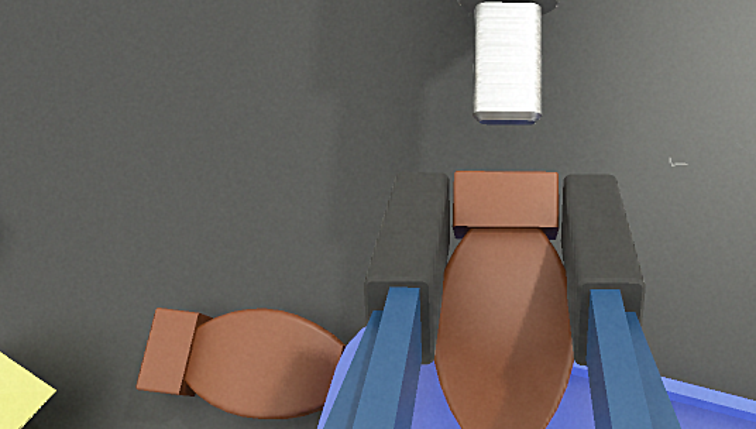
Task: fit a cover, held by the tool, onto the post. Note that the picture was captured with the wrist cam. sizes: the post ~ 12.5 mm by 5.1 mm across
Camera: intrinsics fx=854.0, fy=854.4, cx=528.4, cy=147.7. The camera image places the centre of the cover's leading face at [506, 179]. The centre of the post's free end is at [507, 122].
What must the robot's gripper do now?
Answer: It's lined up and straight, so slide it straight on.
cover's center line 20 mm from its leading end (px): [505, 294]
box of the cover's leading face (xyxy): [453, 170, 559, 187]
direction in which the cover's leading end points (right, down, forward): [0.00, -0.95, 0.31]
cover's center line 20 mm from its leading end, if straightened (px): [505, 294]
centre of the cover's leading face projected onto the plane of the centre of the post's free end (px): [507, 122]
